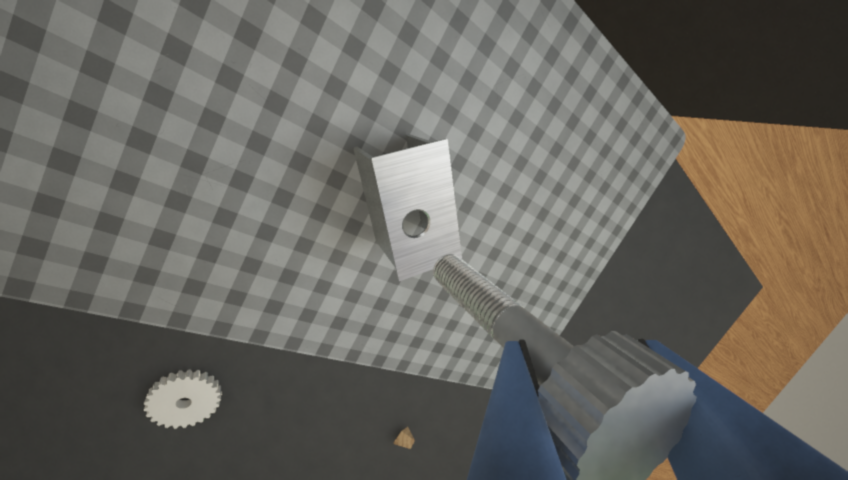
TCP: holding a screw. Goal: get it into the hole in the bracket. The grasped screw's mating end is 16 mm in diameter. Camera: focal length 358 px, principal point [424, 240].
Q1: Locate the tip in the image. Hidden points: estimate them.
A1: [447, 268]
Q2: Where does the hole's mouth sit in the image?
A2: [416, 223]
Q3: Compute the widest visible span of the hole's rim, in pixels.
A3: 27 px
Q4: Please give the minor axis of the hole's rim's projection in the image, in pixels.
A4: 24 px
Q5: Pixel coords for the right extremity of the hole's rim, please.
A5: [429, 222]
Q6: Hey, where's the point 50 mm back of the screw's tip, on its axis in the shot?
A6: [508, 322]
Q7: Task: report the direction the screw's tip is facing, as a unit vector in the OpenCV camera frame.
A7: [-0.38, -0.32, 0.87]
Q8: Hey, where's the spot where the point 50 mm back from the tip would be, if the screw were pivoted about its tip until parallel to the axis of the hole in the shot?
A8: [507, 328]
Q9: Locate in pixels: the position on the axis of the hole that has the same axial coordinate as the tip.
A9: [461, 264]
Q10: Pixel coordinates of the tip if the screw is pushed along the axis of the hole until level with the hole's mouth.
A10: [405, 226]
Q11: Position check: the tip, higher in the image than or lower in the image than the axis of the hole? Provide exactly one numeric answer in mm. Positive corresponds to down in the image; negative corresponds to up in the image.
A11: 0.9
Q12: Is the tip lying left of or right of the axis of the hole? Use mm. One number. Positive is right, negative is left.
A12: -7.6
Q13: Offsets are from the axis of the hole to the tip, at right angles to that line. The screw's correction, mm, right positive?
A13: 7.6 mm
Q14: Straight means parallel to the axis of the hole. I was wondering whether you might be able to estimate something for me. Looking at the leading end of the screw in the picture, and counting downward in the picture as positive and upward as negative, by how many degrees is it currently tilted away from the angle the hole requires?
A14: +3°
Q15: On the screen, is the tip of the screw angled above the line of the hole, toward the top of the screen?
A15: No
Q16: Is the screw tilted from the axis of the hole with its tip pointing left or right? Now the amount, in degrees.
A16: 0°
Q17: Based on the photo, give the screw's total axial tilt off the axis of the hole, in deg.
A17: 3°
